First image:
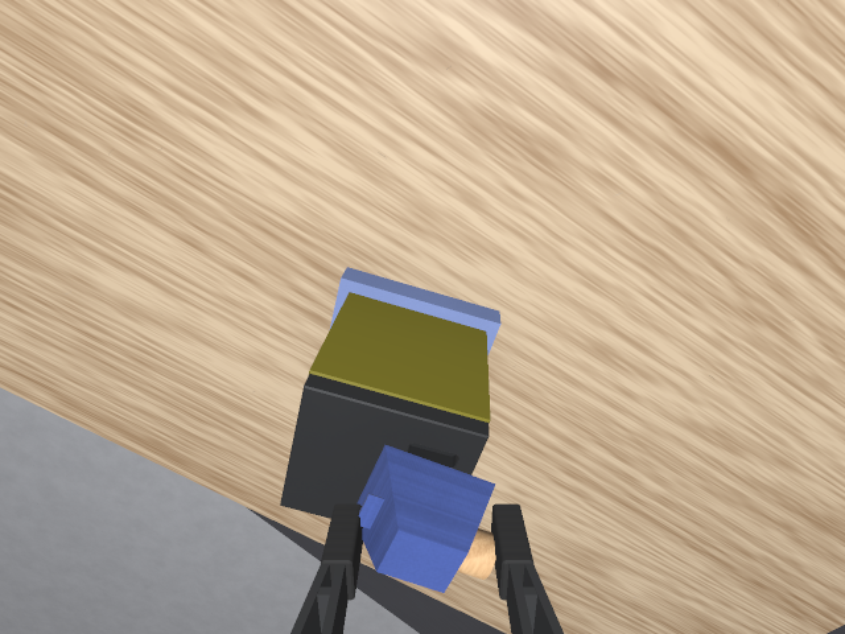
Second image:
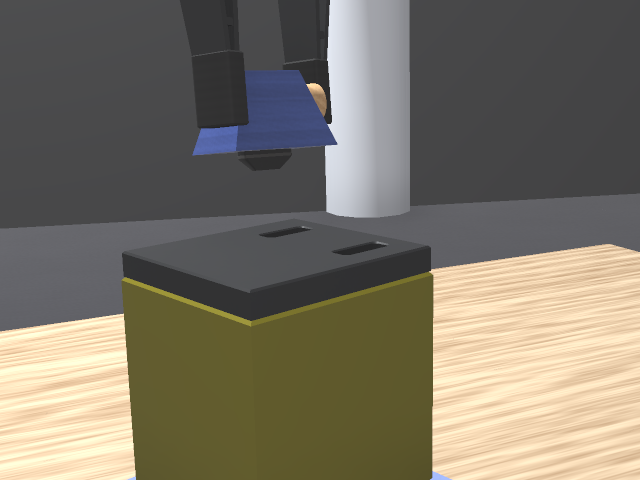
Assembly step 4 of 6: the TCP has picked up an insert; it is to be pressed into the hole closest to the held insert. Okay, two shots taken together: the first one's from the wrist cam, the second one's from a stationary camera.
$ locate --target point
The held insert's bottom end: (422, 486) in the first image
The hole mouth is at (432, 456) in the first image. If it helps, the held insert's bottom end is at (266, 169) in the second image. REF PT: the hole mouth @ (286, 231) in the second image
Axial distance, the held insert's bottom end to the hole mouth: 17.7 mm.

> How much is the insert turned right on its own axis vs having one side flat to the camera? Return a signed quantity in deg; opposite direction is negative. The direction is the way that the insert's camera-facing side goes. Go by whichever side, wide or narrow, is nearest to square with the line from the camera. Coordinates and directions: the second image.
31

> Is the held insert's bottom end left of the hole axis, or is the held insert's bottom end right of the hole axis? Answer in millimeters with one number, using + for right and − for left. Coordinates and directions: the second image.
-5.2

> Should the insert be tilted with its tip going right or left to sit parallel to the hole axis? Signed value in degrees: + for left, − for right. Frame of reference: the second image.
3

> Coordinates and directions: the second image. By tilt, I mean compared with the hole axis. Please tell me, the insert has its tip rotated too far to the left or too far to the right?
Too far to the right.

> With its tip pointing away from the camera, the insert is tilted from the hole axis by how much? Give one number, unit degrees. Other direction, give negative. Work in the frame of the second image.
-8

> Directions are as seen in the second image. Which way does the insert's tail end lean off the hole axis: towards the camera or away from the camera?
Away

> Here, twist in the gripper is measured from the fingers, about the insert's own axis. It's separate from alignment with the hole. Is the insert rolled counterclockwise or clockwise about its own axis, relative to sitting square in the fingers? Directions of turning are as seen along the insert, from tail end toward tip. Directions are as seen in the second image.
Clockwise

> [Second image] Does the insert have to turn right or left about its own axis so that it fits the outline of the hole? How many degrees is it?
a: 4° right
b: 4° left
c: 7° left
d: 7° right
d

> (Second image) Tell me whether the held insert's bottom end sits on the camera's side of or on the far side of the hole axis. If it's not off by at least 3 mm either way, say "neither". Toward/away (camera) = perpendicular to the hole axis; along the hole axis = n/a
neither

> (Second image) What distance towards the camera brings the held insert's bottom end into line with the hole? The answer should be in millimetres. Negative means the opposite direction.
1.8
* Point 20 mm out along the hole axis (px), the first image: (427, 505)
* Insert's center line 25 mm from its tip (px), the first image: (422, 555)
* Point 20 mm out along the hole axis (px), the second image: (284, 162)
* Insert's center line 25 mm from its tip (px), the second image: (259, 80)
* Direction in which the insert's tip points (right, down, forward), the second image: [0.07, 0.99, 0.09]
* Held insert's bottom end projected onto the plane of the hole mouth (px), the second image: (268, 231)
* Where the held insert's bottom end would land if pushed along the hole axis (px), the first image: (427, 443)

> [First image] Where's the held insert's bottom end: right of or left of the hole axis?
Left

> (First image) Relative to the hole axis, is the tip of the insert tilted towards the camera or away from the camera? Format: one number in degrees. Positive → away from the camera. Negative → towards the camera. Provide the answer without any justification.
7

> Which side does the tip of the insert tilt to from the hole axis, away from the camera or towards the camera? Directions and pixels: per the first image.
Away
